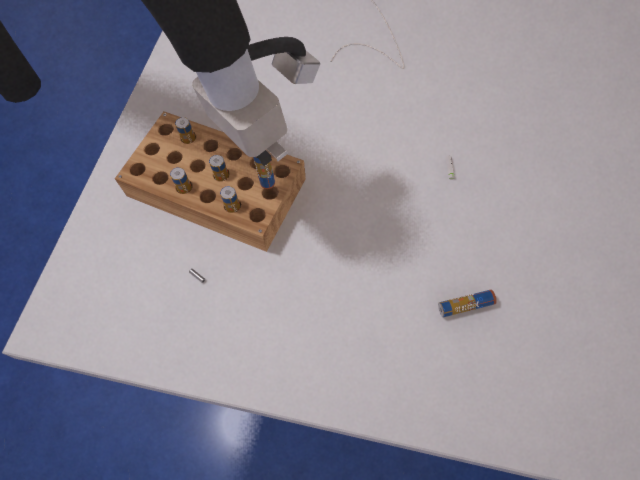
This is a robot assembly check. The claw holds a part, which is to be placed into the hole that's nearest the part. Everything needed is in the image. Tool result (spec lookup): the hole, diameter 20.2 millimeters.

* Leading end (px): (267,182)
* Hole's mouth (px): (269,192)
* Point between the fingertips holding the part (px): (261,156)
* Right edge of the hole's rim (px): (277,190)
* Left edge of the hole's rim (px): (262,194)
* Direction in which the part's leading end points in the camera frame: [0.04, 0.44, 0.90]
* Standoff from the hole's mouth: 2.05 cm
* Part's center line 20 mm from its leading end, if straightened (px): (265,173)
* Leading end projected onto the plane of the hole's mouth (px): (269,191)
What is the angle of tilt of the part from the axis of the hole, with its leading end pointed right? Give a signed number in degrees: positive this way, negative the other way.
1
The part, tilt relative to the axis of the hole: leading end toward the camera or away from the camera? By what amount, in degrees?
Away, 1 degree
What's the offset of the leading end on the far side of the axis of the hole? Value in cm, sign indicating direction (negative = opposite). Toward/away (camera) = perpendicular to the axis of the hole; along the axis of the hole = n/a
0.06
